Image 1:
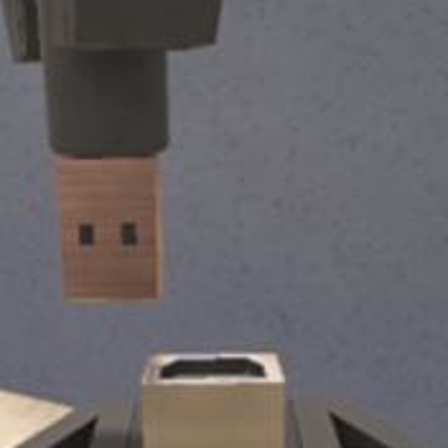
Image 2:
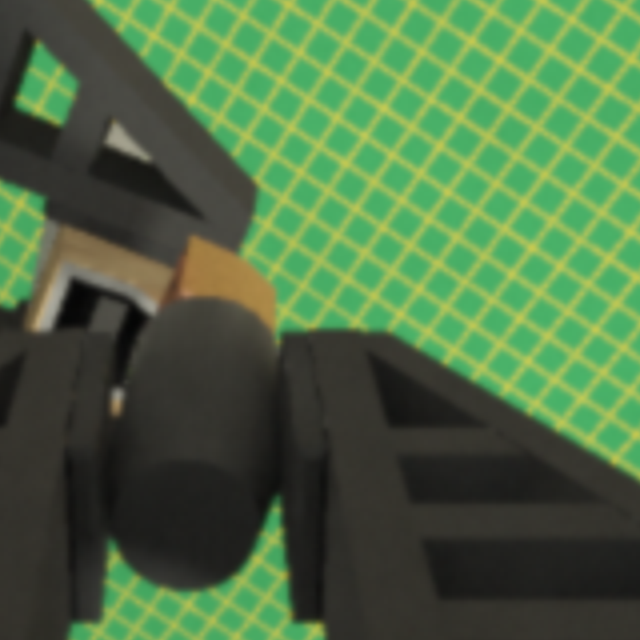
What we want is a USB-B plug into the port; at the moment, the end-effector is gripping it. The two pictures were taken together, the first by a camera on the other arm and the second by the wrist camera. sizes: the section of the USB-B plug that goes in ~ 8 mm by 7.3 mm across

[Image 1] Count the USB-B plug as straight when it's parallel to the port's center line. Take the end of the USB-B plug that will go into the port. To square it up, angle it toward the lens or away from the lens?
Toward the lens
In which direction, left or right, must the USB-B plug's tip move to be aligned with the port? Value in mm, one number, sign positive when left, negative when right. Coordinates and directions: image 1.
-7.9
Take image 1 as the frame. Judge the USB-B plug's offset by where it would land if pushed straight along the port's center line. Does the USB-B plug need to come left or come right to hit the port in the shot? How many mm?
Right, 7.9 mm
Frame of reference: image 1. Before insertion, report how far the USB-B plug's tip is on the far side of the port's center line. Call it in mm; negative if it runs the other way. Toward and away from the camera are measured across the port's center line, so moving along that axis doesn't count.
6.5
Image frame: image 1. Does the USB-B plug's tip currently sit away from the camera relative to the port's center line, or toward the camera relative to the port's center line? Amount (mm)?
away, 6.5 mm
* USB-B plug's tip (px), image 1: x=117, y=291
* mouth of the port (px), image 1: x=212, y=368
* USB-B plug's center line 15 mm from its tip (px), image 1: x=107, y=113
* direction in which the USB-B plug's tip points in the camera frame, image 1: [0.02, 0.93, 0.37]
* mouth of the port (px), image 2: x=100, y=340
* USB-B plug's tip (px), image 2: x=214, y=301
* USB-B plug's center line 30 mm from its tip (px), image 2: x=190, y=490
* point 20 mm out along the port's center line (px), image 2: x=92, y=460
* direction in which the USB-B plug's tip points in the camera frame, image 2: [0.07, -0.38, 0.92]
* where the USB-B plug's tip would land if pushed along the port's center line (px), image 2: x=211, y=273
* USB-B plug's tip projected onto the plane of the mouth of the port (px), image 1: x=120, y=355
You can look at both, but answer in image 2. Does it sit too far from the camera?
No.
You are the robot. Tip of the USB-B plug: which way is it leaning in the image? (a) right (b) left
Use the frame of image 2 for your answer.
a
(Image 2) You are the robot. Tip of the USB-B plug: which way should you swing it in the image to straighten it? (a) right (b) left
b
